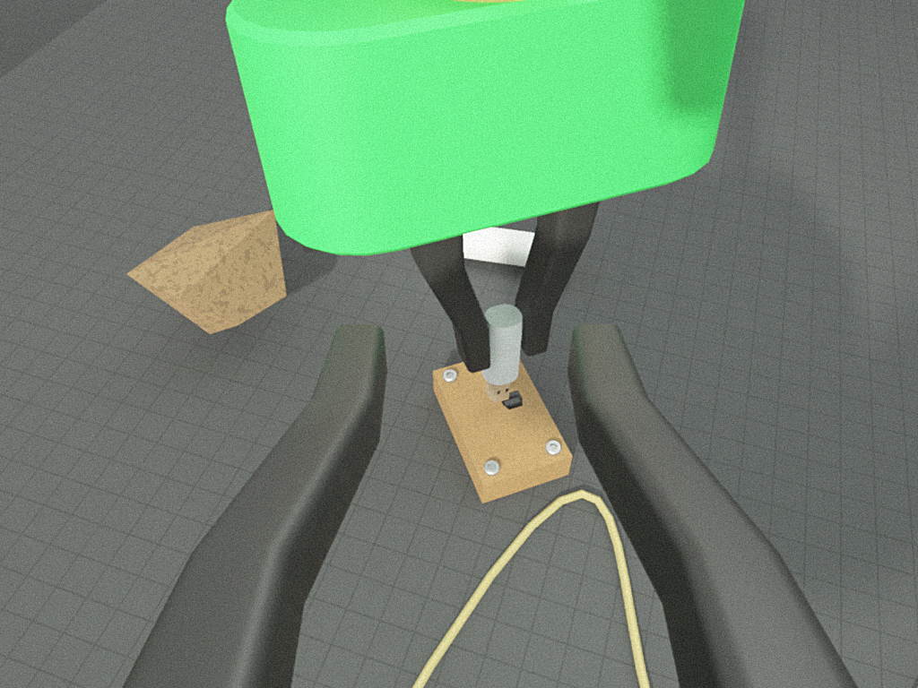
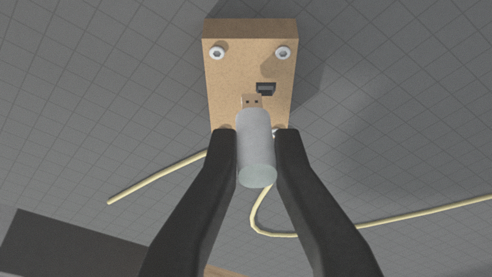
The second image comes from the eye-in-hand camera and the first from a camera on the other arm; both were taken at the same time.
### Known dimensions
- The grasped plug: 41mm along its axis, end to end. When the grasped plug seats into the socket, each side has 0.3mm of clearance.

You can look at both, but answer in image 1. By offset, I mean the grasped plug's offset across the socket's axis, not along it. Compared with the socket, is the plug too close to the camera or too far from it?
Too close

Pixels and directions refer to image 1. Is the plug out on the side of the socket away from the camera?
No

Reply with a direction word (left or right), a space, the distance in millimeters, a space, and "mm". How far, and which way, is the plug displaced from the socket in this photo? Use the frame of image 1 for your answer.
left 5.6 mm

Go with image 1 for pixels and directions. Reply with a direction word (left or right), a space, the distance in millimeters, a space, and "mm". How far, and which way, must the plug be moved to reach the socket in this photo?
right 5.6 mm

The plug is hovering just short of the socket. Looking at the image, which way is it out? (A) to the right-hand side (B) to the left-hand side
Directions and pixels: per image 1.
B

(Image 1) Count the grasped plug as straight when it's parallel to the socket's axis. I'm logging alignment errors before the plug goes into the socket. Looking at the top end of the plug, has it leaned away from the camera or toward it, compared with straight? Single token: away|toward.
away
